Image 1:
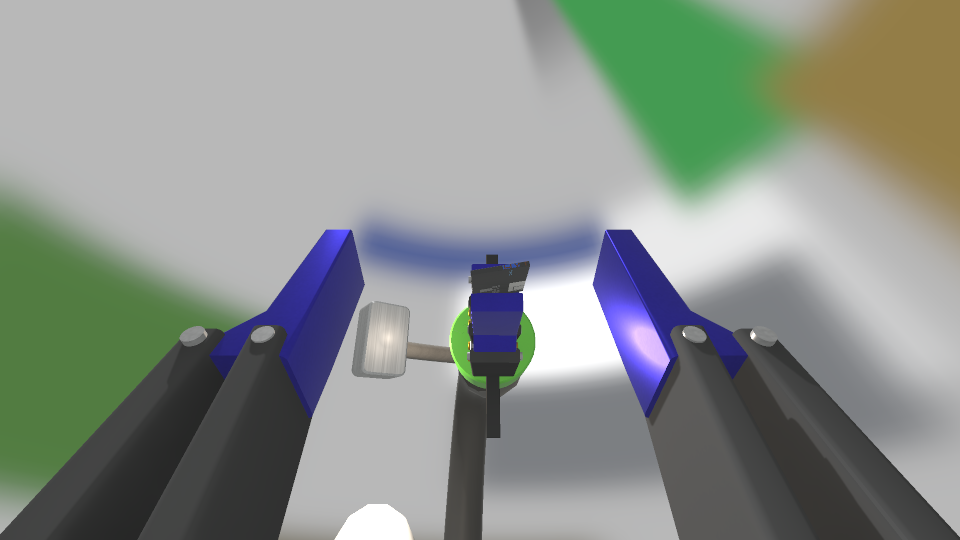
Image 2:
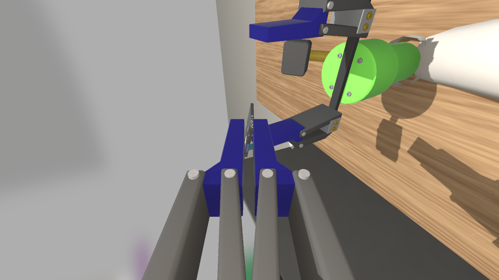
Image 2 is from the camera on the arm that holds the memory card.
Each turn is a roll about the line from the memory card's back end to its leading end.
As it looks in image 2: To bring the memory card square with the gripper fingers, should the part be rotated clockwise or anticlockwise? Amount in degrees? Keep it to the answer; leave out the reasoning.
Anticlockwise, 10 degrees
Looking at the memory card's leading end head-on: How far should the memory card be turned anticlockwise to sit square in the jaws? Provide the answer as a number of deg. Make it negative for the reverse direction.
-10
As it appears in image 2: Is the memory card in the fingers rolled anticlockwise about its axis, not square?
No
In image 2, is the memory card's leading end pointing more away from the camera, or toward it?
Away
